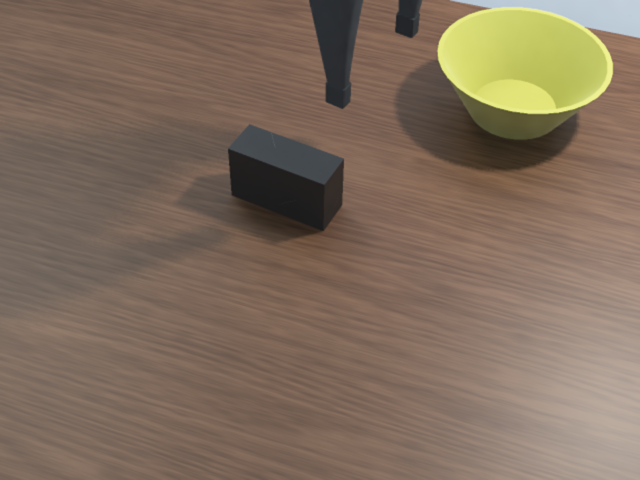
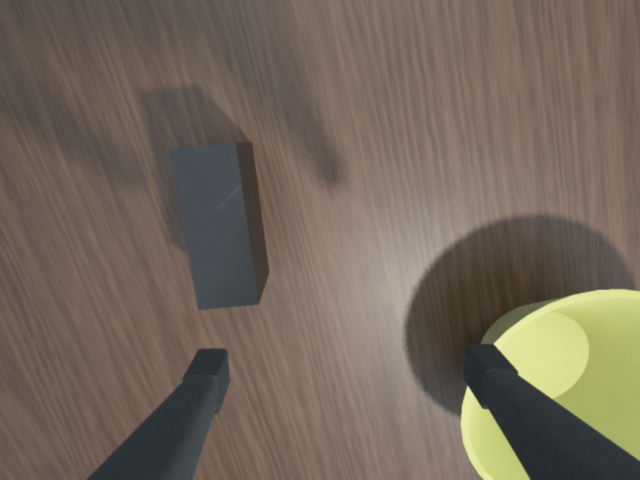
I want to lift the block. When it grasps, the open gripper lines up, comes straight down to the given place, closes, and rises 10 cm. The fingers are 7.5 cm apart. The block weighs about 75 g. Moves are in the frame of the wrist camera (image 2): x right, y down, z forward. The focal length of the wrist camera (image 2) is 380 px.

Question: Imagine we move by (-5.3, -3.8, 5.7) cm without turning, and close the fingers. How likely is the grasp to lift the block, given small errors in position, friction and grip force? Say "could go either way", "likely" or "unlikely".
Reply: likely

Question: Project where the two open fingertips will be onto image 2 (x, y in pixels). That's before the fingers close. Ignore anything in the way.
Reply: (144, 244) and (305, 242)

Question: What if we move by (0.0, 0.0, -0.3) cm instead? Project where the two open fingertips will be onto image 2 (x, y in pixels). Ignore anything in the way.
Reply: (226, 369) and (467, 365)

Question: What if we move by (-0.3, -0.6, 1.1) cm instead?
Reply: (228, 337) and (443, 334)

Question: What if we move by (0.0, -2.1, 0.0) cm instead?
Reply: (229, 301) and (463, 297)

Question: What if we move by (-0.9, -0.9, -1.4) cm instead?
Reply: (185, 351) and (450, 347)
